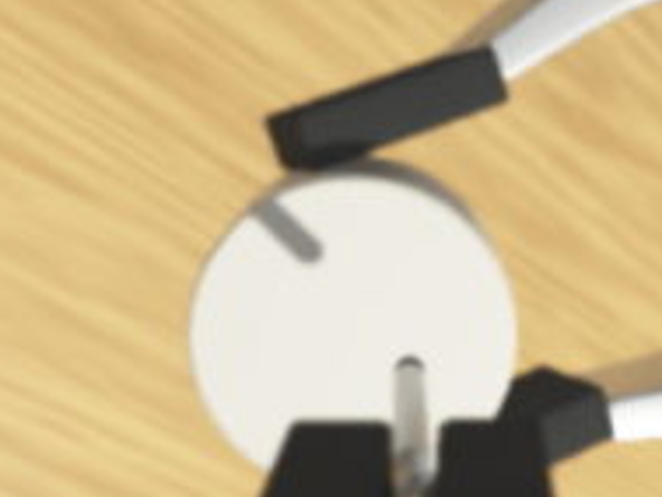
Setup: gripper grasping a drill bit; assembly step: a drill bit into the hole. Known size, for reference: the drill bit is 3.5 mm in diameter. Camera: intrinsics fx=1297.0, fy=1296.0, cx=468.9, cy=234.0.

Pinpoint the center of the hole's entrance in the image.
[409, 370]

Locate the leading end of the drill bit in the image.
[409, 379]

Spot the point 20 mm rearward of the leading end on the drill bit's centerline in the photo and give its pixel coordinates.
[410, 439]

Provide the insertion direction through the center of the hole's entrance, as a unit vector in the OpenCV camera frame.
[-0.05, -0.17, 0.98]

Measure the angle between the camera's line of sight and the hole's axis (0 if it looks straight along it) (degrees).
15.9

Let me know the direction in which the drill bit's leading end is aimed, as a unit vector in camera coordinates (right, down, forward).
[-0.05, -0.16, 0.99]

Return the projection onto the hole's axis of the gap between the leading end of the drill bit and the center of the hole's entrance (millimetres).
16.1

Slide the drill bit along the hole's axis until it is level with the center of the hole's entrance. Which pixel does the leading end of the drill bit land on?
[409, 341]

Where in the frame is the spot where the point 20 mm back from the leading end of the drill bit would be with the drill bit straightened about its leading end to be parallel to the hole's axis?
[410, 441]

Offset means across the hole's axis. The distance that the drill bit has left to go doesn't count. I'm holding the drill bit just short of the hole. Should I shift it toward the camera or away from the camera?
I should shift it away from the camera.

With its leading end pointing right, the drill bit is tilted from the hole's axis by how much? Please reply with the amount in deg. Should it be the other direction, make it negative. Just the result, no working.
0.0
